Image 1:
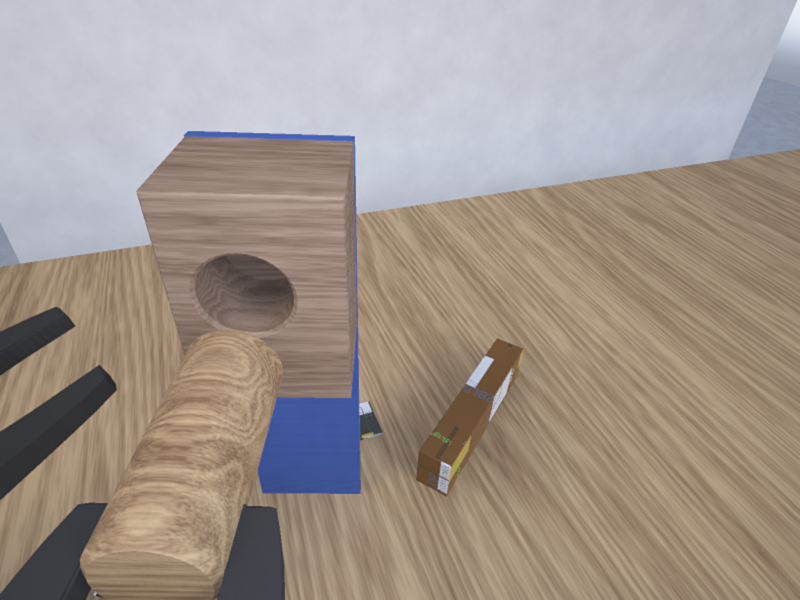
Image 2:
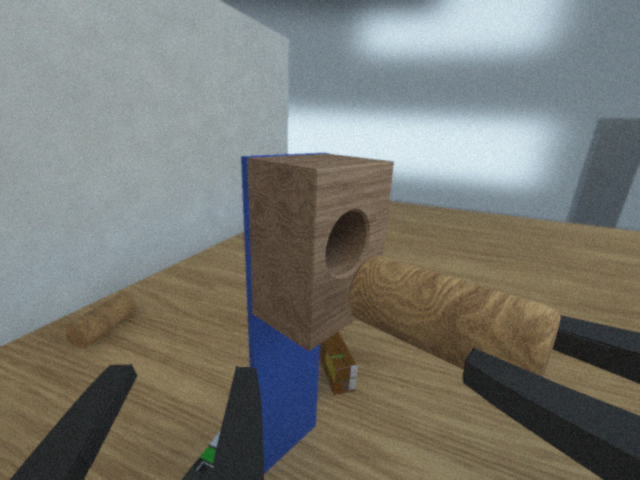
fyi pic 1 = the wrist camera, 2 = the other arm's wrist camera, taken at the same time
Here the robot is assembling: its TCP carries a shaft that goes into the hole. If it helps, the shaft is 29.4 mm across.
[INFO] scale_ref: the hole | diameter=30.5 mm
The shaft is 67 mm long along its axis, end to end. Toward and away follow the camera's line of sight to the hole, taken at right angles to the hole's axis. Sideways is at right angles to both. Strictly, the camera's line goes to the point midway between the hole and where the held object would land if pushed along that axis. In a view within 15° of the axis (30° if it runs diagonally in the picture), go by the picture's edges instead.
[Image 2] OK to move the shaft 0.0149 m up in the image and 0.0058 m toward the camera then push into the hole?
Yes. It's already straight, so go ahead.

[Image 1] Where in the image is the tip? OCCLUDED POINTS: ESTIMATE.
(236, 363)

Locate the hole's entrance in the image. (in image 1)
(244, 298)

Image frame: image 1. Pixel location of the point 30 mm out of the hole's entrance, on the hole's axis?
(218, 366)

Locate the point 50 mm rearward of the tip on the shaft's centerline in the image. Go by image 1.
(180, 508)

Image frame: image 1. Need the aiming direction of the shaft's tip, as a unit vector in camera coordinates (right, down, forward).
[0.00, -0.57, 0.82]

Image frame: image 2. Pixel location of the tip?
(366, 286)

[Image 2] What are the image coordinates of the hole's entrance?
(349, 244)

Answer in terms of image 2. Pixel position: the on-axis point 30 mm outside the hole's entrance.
(409, 264)

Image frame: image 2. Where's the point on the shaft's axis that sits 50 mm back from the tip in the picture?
(487, 332)

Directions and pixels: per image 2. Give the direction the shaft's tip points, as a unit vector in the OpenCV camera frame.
[-0.73, -0.22, 0.65]

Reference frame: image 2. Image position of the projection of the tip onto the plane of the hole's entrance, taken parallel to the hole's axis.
(344, 277)

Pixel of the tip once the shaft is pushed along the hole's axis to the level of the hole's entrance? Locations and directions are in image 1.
(245, 336)
